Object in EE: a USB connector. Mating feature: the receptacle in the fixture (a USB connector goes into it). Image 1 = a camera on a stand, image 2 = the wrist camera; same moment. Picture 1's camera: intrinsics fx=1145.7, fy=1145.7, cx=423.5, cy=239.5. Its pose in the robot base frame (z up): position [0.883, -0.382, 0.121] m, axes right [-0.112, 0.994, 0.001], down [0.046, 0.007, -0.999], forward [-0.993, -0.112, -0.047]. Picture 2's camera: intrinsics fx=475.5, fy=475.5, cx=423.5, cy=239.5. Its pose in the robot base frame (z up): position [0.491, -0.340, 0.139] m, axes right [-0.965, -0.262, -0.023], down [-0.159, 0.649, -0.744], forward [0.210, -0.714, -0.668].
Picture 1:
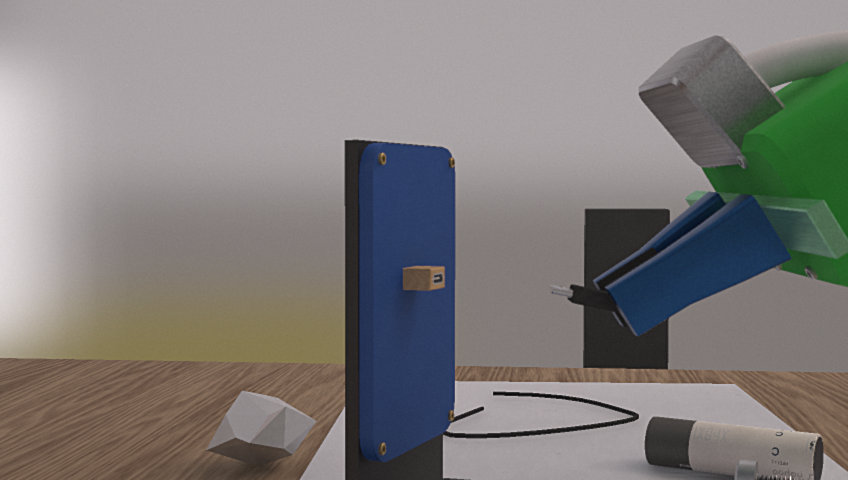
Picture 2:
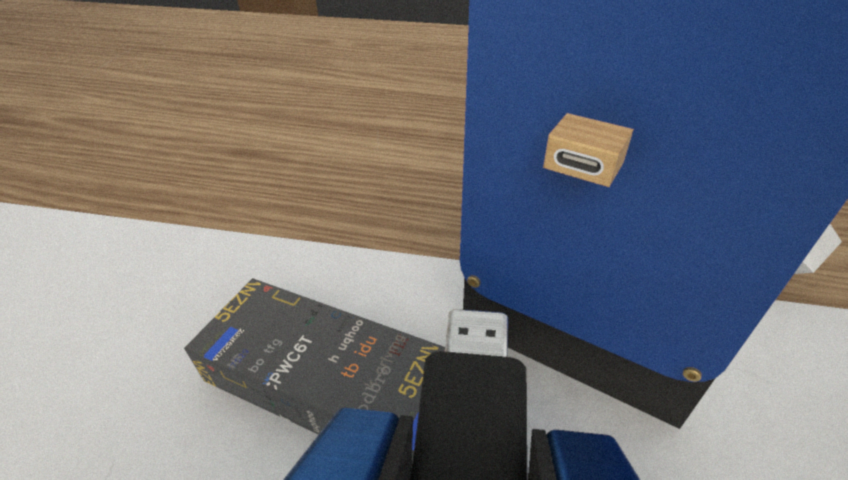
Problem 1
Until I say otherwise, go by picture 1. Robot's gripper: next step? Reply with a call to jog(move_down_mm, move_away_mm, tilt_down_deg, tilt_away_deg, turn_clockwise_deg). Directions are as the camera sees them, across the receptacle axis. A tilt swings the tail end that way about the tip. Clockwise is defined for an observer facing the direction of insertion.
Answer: jog(-2.1, -0.3, -10, -26, -2)
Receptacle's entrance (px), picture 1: (437, 278)
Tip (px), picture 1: (551, 289)
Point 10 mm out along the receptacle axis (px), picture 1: (464, 279)
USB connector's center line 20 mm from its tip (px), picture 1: (608, 301)
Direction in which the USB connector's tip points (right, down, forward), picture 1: [-0.98, -0.21, -0.04]
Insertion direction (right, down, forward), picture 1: [-0.92, -0.02, 0.40]
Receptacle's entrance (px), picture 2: (578, 161)
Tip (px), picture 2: (478, 314)
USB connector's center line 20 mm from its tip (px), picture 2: (469, 468)
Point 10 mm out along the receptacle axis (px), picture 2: (559, 188)
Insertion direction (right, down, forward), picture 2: [0.53, -0.57, 0.62]
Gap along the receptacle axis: 41.3 mm
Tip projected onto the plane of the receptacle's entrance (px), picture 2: (576, 171)
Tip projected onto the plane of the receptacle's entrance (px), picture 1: (437, 284)
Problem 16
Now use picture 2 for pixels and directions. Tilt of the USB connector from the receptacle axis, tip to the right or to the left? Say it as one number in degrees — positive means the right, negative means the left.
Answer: -27.3
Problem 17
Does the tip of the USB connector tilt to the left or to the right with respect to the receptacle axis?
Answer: Left
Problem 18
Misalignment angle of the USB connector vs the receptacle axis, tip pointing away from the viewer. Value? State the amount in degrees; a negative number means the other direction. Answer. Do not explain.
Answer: -4.2
